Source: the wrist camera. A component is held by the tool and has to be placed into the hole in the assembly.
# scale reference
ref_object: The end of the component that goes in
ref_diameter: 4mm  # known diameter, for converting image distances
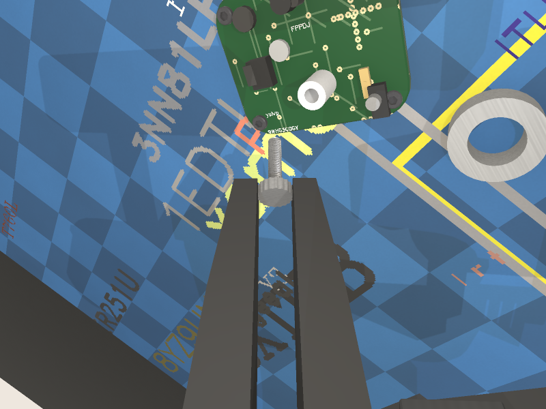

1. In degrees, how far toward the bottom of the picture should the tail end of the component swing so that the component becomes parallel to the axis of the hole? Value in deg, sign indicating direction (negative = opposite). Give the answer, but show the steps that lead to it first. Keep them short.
Leading end at (274, 141)
20 mm back along its center line: (275, 196)
If it were straight, that would be at (246, 172)
The difference has a component of 25.0 px toward the bottom of the picture
At about 3.19 px/mm, that's 25.0 / 3.19 = 7.8 mm
Its tail end leans asin(7.8 / 20) = 23° that way, so its leading end points toward the top of the picture
Answer: -23
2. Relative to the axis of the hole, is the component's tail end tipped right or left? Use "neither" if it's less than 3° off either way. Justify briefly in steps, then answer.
Leading end at (274, 141)
20 mm back along its center line: (275, 196)
If it were straight, that would be at (246, 172)
The difference has a component of 24.2 px right
At about 3.52 px/mm, that's 24.2 / 3.52 = 6.9 mm
Its tail end leans asin(6.9 / 20) = 20° that way, so its leading end points left
Answer: right
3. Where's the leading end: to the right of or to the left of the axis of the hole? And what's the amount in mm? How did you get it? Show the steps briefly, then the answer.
Leading end at (274, 141), hole at (311, 95)
Gap along the axis ≈ 12.4 mm
Pushed straight in, it lands at (288, 125)
Its miss has a component of 21.6 px left
Scale that way ≈ 3.06 px/mm
Offset = 21.6 / 3.06 = 7.1 mm
Answer: left, 7.1 mm
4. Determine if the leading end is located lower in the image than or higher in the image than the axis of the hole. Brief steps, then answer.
Leading end at (274, 141), hole at (311, 95)
Gap along the axis ≈ 12.4 mm
Pushed straight in, it lands at (288, 125)
Its miss has a component of 32.8 px toward the bottom of the picture
Scale that way ≈ 3.05 px/mm
Offset = 32.8 / 3.05 = 10.8 mm
Answer: lower
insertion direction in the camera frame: [0.37, -0.53, 0.77]
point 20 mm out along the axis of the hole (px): (289, 119)
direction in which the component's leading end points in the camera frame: [0.00, -0.84, 0.54]
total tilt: 31°
